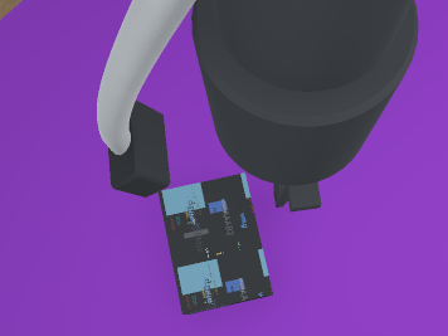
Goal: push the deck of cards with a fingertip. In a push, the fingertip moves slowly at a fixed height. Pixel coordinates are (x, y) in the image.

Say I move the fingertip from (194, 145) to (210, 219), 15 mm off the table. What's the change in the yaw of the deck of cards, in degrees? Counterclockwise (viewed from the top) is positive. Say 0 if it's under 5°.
0
